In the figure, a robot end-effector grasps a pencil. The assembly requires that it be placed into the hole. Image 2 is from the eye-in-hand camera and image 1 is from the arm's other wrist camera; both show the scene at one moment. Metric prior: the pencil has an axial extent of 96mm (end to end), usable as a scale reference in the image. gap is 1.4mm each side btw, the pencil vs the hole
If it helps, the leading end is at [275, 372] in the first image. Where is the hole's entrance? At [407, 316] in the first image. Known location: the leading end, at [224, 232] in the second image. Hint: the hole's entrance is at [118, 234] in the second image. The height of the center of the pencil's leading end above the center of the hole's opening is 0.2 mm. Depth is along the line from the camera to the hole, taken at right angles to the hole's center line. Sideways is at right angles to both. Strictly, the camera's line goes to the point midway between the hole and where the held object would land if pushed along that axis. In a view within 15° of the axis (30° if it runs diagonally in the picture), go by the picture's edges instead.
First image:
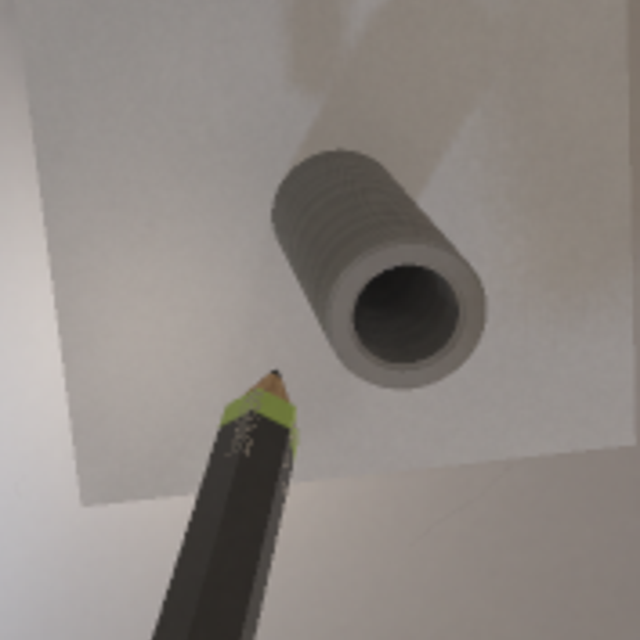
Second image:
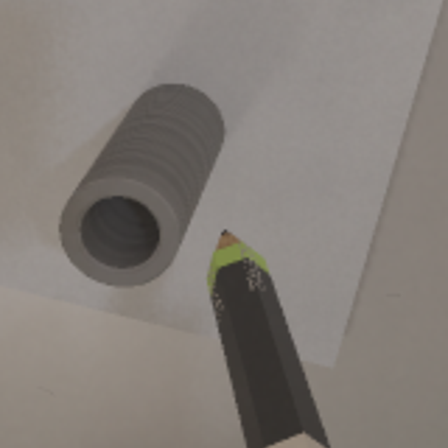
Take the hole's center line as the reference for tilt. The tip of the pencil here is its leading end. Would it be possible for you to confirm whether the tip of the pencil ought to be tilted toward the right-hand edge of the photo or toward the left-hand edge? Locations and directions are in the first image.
It ought to be tilted toward the left-hand edge.
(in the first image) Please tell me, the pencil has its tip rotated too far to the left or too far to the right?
Too far to the right.
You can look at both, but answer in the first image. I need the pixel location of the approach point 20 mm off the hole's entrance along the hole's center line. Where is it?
[463, 400]
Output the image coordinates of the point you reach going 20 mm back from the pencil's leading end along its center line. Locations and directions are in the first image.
[245, 483]
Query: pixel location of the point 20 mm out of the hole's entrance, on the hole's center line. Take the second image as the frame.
[73, 317]
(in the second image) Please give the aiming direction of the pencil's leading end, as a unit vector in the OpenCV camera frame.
[-0.28, -0.27, 0.92]
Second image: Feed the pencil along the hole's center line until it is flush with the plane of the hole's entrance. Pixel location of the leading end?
[225, 231]
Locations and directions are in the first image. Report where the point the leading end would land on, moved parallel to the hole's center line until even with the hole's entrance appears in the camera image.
[275, 371]
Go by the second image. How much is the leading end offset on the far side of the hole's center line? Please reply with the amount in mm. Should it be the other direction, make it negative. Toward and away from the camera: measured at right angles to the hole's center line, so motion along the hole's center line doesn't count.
-5.9
